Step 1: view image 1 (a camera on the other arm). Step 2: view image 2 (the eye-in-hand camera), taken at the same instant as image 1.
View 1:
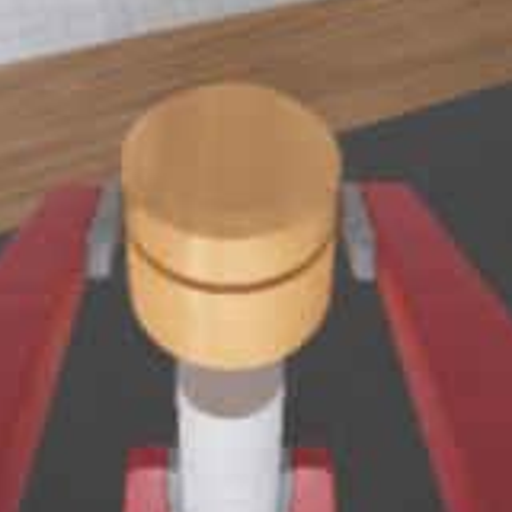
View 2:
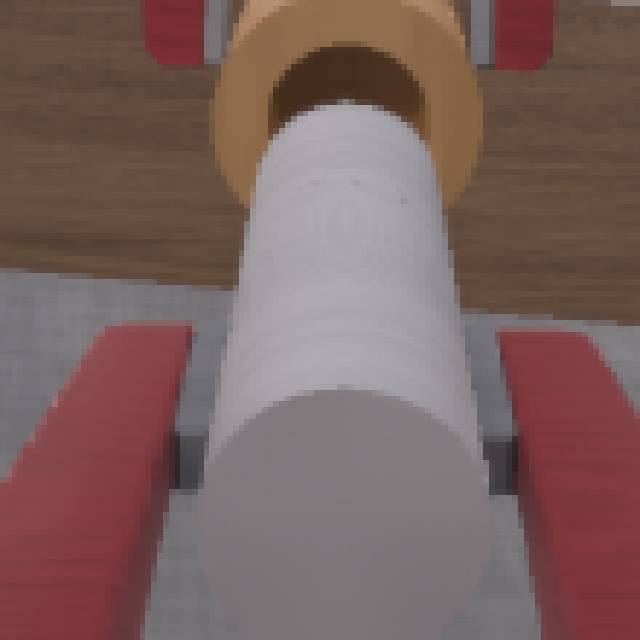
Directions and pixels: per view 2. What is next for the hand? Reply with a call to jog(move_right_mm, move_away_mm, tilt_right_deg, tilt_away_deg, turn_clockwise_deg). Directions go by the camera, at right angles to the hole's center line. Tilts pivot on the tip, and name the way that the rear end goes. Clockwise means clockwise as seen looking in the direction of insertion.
jog(0.0, 0.0, 0, 0, 0)

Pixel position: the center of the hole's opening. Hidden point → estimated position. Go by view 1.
(230, 276)

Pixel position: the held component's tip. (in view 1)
(230, 367)

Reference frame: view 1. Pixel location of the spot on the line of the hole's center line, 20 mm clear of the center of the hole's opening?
(230, 369)

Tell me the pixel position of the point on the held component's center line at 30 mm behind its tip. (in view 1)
(230, 483)

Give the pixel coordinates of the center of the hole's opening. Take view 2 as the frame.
(347, 122)

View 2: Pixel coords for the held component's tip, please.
(347, 190)

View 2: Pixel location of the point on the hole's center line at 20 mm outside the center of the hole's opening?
(347, 193)

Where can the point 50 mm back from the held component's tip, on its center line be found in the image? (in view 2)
(344, 520)

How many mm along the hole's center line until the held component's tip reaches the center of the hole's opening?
19.4 mm

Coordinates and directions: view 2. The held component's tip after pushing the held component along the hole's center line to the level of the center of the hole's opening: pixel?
(347, 122)

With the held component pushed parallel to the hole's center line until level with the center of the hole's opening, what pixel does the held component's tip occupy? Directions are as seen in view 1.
(230, 276)
